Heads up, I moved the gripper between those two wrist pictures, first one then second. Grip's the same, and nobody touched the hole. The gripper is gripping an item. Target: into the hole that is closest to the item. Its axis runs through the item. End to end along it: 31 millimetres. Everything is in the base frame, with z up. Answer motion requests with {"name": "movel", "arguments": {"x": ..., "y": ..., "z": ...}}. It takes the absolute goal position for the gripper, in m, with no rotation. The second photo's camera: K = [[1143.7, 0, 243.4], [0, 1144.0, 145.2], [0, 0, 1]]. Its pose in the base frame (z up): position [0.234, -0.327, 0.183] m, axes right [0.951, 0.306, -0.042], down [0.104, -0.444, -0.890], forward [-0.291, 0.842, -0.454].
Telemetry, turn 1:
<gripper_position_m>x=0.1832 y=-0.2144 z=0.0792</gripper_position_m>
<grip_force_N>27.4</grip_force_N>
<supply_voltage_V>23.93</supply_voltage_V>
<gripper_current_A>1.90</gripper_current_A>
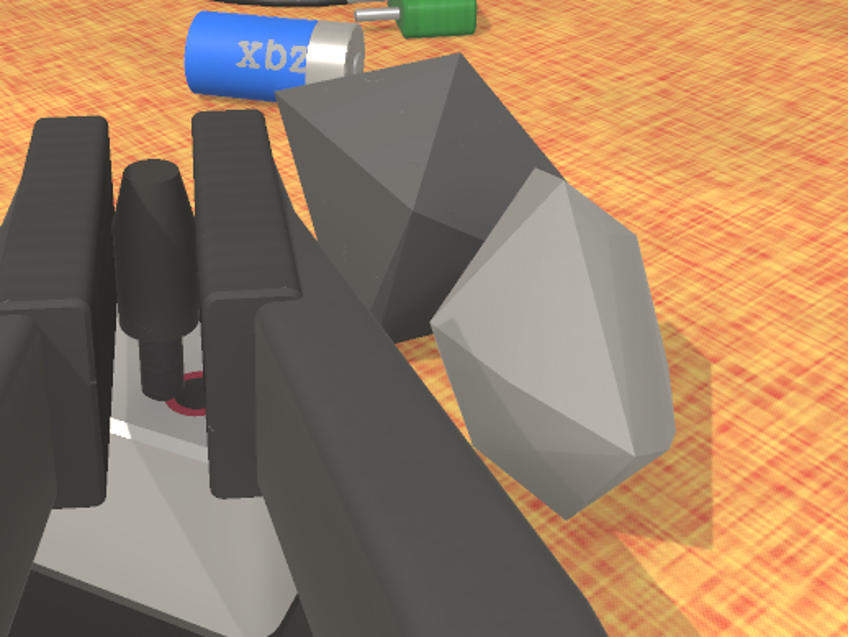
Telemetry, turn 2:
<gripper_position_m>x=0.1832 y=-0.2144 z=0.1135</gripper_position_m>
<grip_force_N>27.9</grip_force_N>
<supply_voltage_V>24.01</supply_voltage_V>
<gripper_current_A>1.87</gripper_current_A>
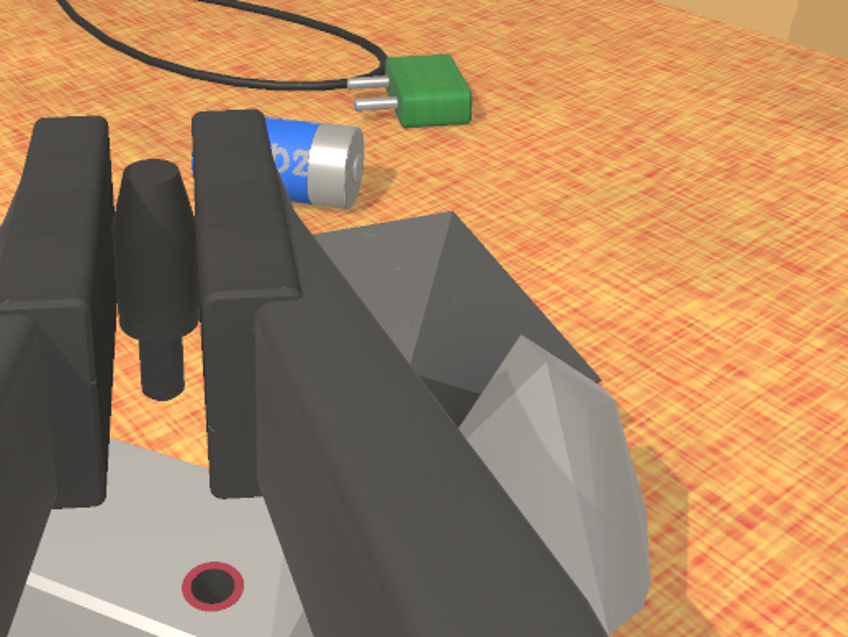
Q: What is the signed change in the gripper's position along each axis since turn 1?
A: x=0.0000 y=0.0000 z=0.0343
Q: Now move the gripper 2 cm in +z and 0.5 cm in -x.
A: {"name": "movel", "arguments": {"x": 0.1782, "y": -0.2144, "z": 0.1335}}
